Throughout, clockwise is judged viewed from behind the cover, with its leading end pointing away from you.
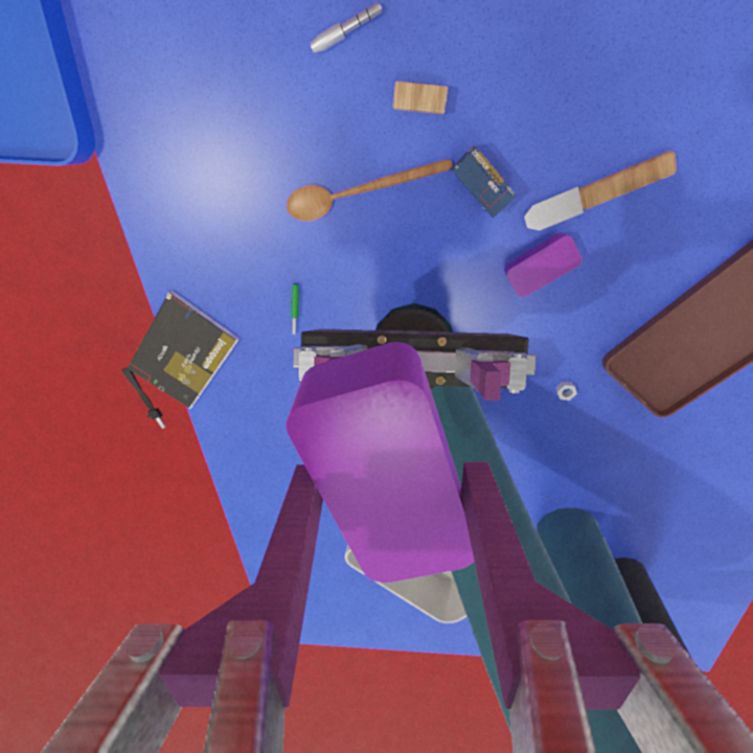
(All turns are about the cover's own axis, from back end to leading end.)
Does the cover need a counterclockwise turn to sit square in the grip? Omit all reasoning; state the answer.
No
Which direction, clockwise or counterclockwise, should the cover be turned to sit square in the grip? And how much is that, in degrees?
17° clockwise
